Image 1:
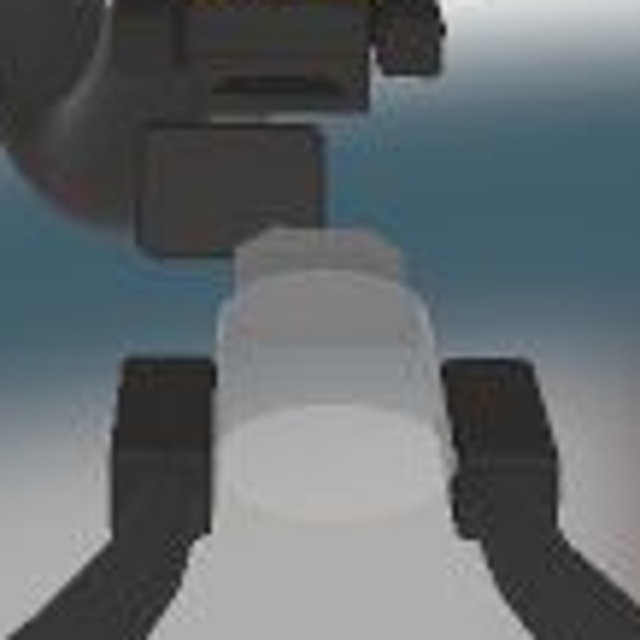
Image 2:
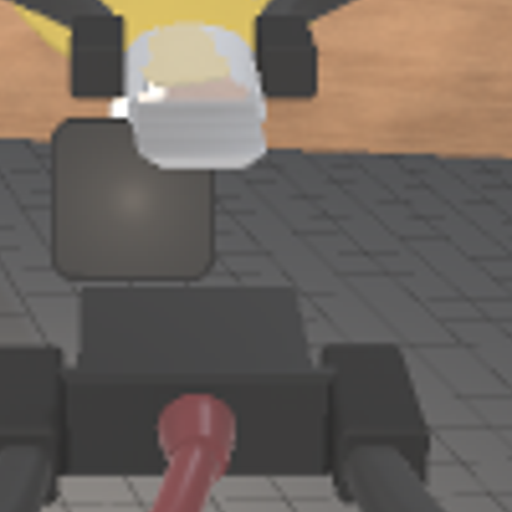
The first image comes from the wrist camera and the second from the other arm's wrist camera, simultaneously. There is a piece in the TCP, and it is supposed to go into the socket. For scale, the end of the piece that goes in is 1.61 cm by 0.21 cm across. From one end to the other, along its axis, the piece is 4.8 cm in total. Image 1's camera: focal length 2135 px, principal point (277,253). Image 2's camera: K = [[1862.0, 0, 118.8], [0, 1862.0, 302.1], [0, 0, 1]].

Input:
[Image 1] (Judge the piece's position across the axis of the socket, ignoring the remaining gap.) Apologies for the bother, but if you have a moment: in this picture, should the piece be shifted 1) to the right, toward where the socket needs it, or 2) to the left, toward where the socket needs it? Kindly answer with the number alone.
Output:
2
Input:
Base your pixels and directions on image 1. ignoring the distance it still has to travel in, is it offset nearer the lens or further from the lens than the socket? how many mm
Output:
further from the lens, 1.3 mm
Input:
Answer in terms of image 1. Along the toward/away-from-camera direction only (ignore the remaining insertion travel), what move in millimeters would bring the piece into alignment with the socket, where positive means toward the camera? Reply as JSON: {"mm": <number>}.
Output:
{"mm": 1.3}
